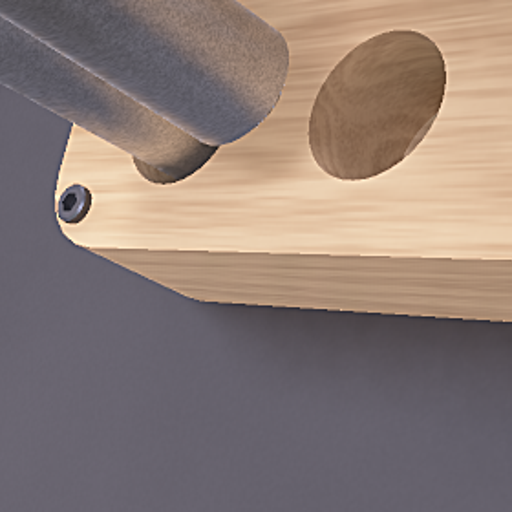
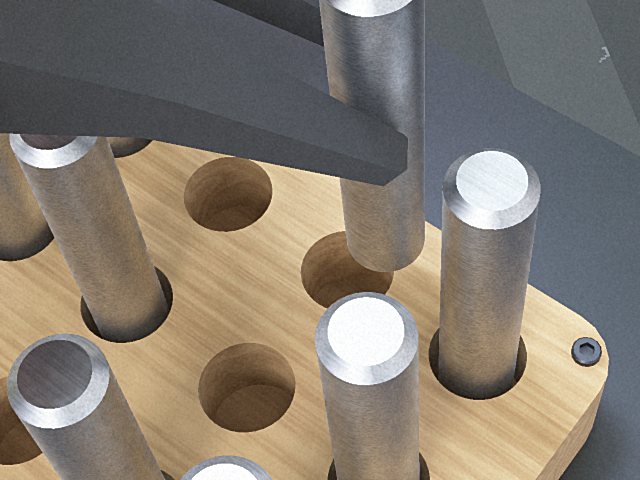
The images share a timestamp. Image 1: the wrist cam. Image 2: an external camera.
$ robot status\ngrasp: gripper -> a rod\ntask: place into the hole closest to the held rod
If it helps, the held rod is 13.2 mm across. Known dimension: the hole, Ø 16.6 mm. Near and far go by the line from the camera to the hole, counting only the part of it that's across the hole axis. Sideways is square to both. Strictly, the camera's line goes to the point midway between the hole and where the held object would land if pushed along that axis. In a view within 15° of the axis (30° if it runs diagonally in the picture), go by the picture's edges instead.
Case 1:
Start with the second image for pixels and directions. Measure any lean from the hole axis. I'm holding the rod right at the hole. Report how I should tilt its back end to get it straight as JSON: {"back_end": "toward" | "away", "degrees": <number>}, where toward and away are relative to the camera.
{"back_end": "away", "degrees": 2.6}
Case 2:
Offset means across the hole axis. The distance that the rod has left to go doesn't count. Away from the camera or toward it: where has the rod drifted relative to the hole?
Toward it
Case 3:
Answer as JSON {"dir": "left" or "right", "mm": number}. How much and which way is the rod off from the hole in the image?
{"dir": "right", "mm": 7}
